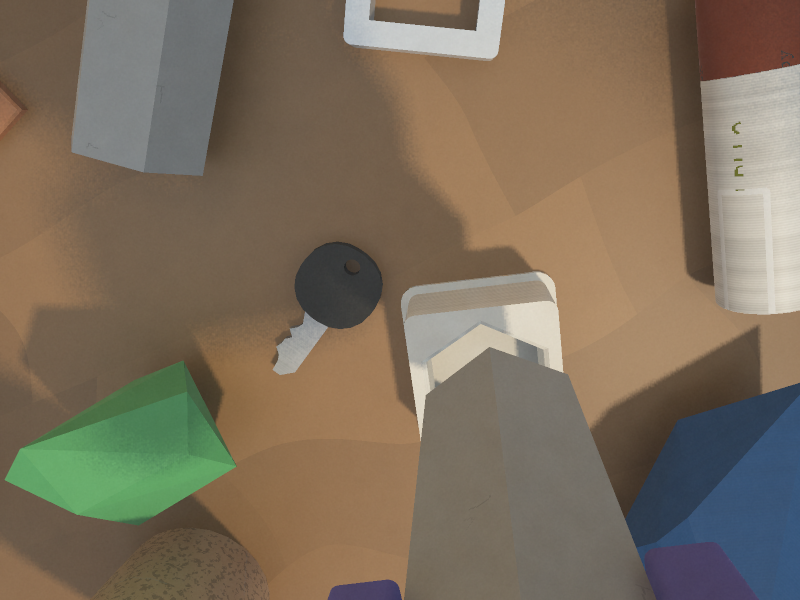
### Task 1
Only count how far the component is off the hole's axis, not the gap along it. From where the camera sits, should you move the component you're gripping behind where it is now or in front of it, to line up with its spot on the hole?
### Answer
Behind

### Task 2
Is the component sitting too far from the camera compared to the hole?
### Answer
No

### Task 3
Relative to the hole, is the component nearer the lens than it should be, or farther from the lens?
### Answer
Nearer

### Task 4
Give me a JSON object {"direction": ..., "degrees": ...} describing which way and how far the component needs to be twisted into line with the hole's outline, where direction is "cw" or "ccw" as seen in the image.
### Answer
{"direction": "cw", "degrees": 3}

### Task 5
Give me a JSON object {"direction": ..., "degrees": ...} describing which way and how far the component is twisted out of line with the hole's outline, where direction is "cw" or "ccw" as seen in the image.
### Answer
{"direction": "ccw", "degrees": 3}

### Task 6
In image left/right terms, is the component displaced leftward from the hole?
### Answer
No

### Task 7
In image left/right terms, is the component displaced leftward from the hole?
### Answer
No

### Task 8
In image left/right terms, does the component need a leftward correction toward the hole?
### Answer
Yes
